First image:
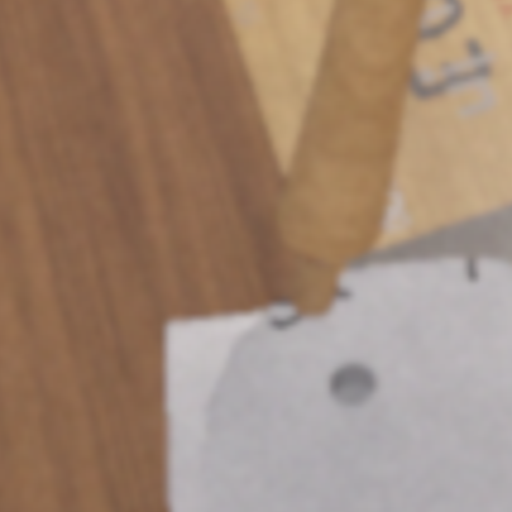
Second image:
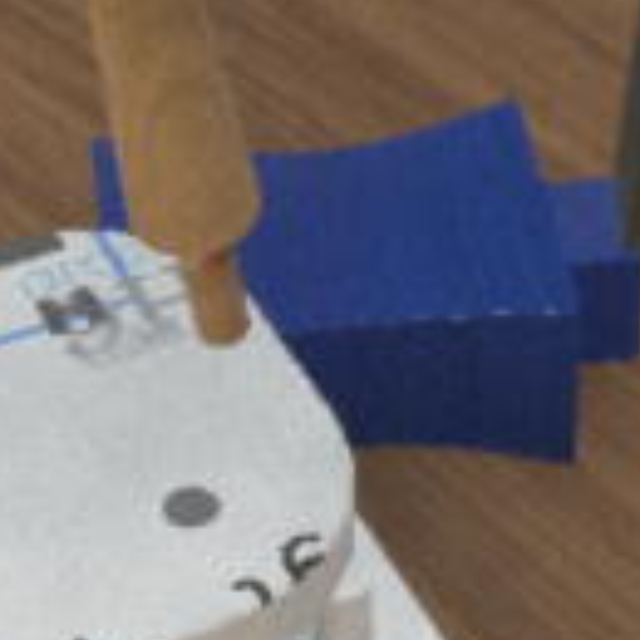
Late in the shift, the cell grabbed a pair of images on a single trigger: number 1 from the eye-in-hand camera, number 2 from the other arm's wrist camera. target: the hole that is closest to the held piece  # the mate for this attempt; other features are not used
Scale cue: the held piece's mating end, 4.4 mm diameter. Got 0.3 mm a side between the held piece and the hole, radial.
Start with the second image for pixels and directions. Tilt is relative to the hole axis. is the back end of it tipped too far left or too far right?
left
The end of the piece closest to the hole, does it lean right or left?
It leans right.
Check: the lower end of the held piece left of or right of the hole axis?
Right
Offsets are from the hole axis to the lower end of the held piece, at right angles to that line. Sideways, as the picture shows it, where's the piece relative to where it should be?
Too far right
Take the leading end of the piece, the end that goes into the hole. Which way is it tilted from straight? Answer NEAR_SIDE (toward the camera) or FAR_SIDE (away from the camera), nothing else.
FAR_SIDE
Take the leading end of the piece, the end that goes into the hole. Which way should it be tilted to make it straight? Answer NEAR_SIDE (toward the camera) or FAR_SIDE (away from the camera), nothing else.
NEAR_SIDE
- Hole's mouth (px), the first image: x=352, y=384
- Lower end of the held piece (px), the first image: x=312, y=300
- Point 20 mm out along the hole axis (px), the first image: x=349, y=303
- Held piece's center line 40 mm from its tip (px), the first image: x=372, y=37
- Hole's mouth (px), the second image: x=191, y=506
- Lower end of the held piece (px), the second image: x=223, y=327
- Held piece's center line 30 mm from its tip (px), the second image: x=158, y=58
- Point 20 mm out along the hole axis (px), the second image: x=176, y=324
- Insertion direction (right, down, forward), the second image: [0.05, 0.77, 0.63]
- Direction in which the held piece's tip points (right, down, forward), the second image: [0.15, 0.64, 0.75]
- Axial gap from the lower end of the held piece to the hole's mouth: 19.2 mm
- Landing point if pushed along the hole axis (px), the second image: x=235, y=502
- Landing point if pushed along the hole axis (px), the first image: x=317, y=377
